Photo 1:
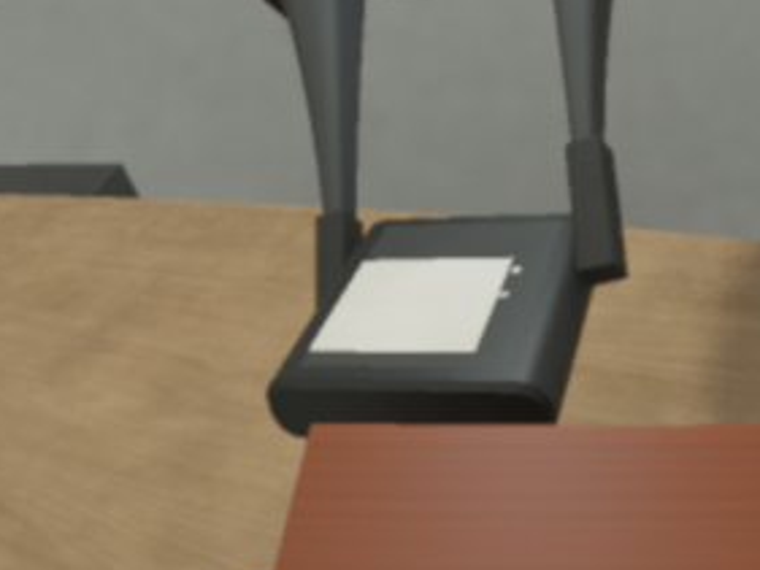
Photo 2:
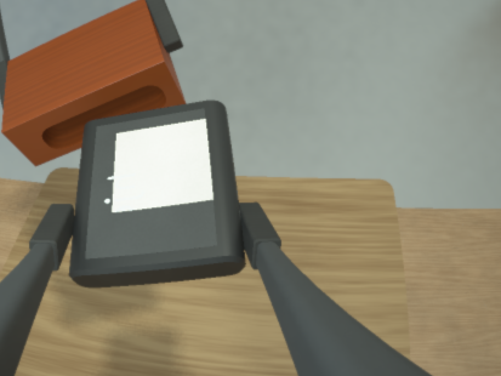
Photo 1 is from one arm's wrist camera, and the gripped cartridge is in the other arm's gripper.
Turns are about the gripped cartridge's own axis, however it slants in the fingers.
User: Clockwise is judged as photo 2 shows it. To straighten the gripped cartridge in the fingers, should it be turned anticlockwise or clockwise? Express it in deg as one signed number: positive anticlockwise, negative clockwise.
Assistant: -14
